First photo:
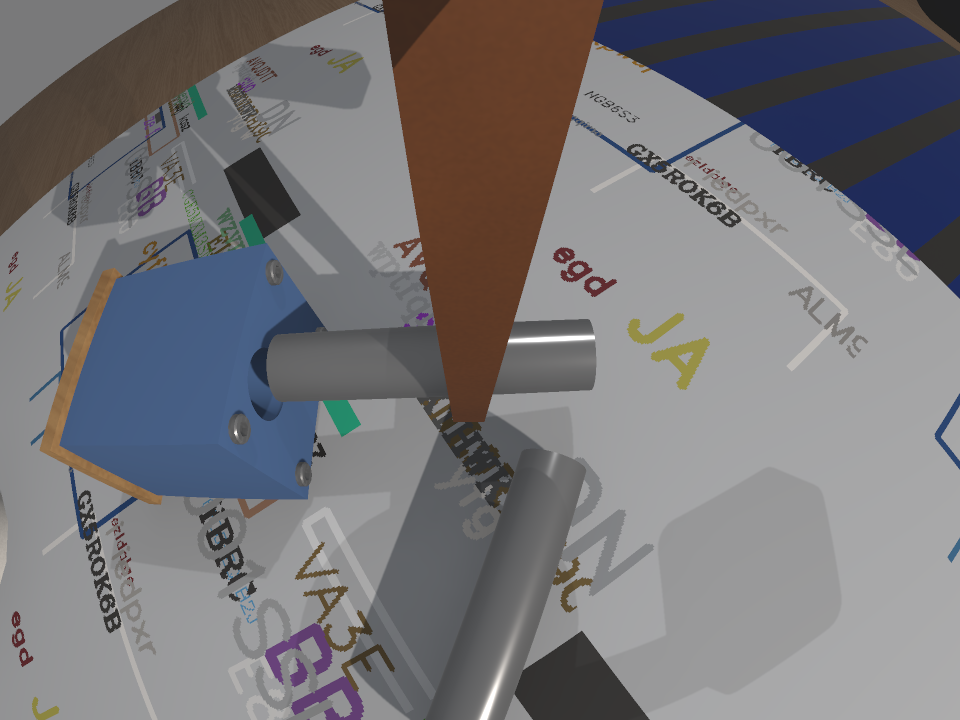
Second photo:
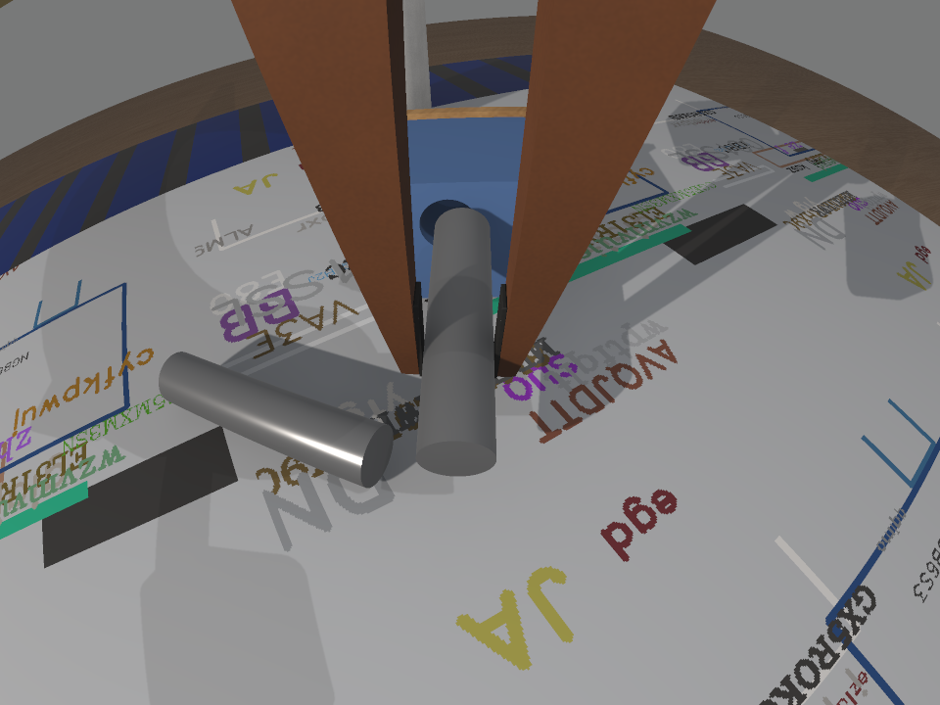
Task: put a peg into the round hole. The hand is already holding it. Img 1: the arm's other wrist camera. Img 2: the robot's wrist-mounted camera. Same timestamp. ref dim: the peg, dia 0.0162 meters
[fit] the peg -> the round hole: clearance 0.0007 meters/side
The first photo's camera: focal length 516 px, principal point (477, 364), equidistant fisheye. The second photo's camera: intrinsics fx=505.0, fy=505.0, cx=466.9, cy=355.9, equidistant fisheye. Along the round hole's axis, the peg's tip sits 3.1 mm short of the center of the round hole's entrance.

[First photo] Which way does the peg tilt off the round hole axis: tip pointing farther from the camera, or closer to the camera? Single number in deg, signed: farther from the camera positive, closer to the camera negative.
-5

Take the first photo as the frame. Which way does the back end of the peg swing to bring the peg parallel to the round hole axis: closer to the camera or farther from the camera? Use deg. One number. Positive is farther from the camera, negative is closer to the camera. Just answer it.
-5

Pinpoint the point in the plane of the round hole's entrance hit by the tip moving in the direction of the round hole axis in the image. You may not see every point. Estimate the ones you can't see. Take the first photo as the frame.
(269, 369)

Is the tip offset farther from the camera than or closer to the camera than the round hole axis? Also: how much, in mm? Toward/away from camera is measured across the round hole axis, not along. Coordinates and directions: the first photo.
farther, 2.0 mm

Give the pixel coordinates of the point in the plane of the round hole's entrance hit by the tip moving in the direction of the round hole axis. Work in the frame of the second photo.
(462, 224)

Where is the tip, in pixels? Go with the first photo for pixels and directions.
(280, 368)

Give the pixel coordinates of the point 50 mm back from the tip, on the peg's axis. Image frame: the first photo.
(488, 358)

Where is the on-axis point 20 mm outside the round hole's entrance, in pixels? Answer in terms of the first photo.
(342, 377)

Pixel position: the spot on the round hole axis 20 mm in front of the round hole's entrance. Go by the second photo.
(445, 264)

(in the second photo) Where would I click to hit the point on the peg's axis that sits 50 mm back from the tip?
(458, 368)

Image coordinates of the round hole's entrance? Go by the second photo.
(448, 225)

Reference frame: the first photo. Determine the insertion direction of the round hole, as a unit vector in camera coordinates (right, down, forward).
[-0.99, 0.09, 0.12]

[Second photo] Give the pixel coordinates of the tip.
(462, 230)

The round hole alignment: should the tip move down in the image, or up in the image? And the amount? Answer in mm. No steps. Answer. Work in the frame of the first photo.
down, 3.6 mm

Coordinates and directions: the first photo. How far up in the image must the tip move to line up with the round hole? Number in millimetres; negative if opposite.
-3.6

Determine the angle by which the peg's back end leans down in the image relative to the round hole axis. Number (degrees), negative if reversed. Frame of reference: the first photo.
3

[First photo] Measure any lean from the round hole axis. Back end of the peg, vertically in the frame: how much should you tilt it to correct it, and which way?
3°, up

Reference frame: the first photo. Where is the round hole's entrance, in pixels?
(267, 384)
